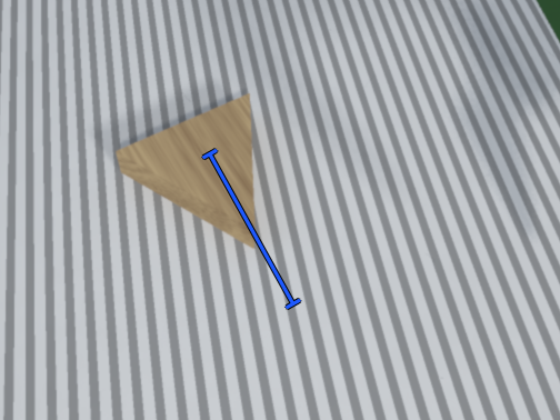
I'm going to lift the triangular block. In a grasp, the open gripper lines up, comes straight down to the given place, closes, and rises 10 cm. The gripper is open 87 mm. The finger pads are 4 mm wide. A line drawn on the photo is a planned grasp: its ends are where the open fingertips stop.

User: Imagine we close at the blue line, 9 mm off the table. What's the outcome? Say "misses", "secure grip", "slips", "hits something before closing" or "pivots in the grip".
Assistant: hits something before closing
